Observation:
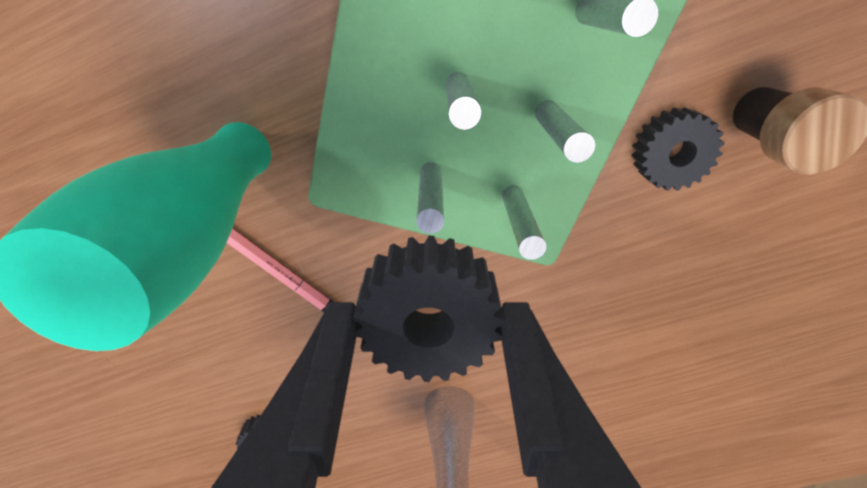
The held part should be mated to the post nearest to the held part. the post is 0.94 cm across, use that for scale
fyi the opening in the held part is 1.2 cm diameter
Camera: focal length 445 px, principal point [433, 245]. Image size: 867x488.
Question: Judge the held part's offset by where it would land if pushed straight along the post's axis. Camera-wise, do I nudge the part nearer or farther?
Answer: farther

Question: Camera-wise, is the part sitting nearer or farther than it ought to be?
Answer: nearer
